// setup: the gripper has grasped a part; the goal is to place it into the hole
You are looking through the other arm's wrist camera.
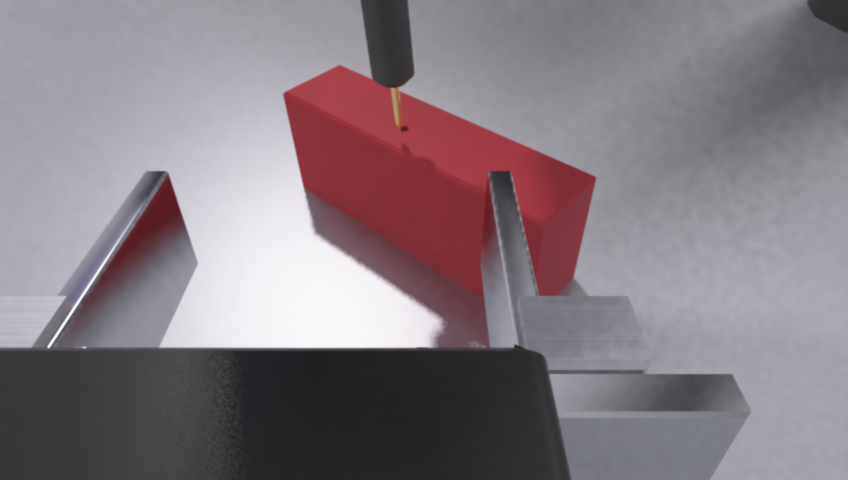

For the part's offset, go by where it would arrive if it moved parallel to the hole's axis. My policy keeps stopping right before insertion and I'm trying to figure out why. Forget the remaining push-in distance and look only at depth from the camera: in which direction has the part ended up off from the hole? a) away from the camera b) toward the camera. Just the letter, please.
b
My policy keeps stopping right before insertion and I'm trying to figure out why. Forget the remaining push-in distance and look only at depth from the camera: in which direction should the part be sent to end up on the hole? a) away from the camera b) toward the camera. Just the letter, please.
a
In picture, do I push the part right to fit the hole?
Yes
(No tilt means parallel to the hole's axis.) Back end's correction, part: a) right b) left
a
